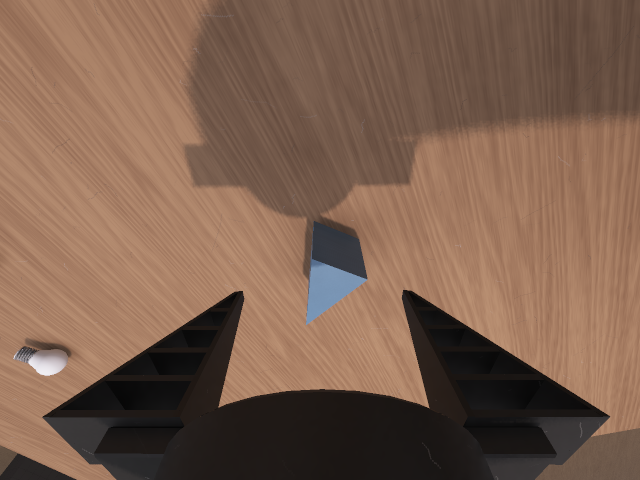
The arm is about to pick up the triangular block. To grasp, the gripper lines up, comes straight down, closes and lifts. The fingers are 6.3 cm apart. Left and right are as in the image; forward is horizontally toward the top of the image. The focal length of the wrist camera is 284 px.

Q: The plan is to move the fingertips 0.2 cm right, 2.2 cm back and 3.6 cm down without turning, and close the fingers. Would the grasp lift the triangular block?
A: No

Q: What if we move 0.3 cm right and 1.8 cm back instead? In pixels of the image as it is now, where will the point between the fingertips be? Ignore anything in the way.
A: (330, 325)

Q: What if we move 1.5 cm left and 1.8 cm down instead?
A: (289, 266)

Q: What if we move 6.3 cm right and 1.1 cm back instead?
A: (474, 314)

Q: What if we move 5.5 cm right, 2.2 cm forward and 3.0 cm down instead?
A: (444, 212)

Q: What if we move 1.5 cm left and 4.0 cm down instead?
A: (292, 240)

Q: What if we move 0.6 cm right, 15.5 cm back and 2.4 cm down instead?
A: (329, 426)

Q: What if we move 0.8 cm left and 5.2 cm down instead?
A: (308, 229)

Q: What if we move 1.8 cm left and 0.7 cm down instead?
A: (279, 282)
